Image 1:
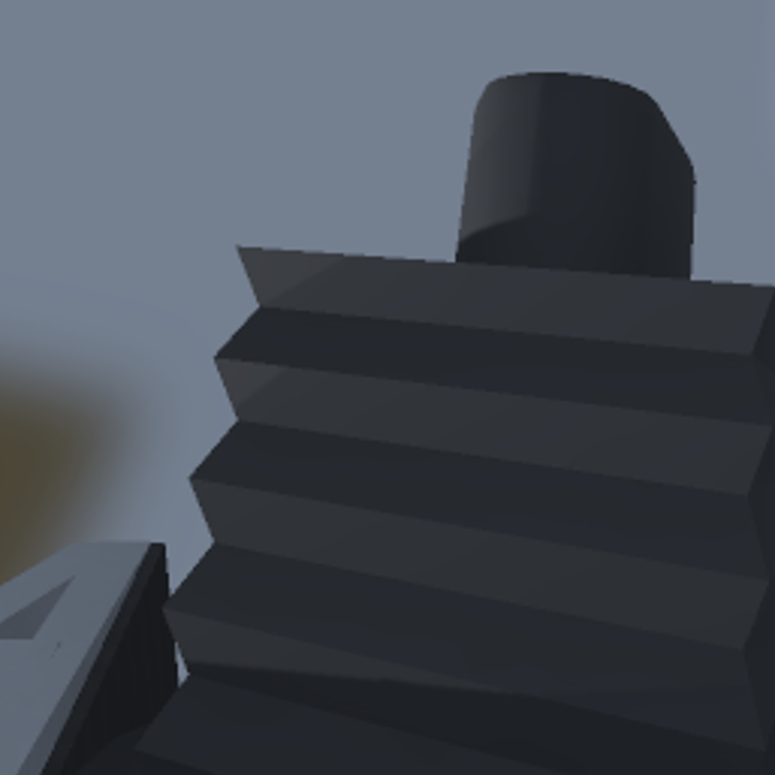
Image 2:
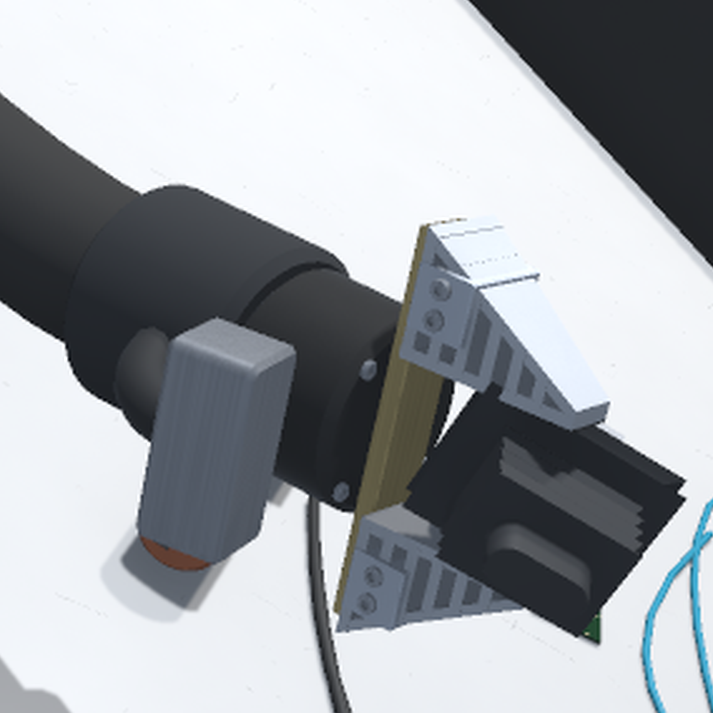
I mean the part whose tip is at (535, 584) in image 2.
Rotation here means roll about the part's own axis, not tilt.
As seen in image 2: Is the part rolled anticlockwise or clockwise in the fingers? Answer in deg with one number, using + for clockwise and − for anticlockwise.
+19
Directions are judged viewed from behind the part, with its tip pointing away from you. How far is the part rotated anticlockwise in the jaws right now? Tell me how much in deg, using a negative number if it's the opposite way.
+19
